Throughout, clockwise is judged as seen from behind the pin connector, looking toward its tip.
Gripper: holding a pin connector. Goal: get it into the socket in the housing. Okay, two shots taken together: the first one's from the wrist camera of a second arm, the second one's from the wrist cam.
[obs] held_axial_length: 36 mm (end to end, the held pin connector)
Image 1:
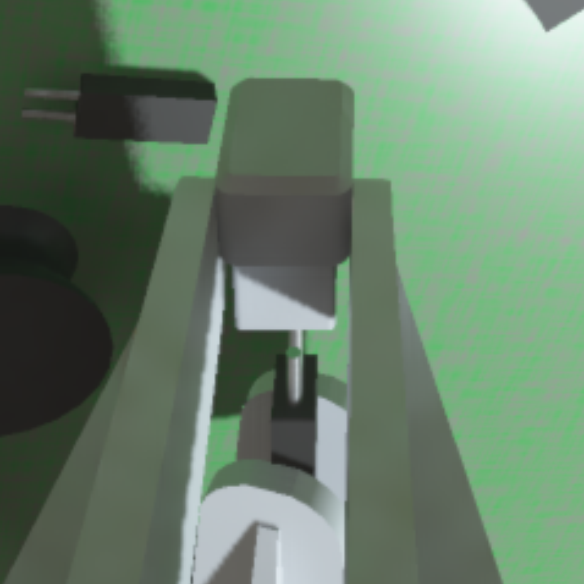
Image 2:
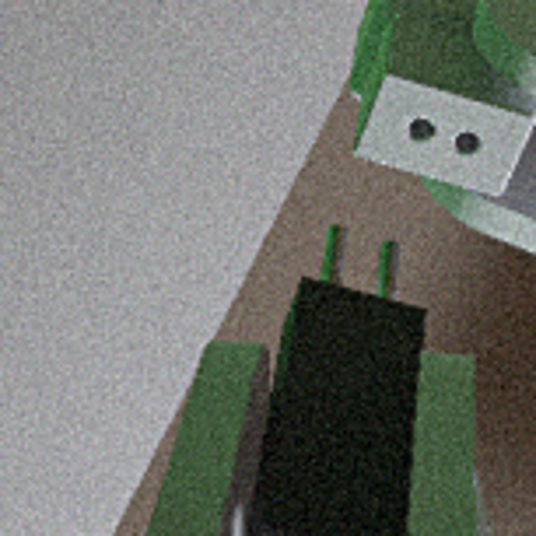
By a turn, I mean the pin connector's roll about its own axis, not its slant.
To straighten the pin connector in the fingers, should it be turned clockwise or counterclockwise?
counterclockwise
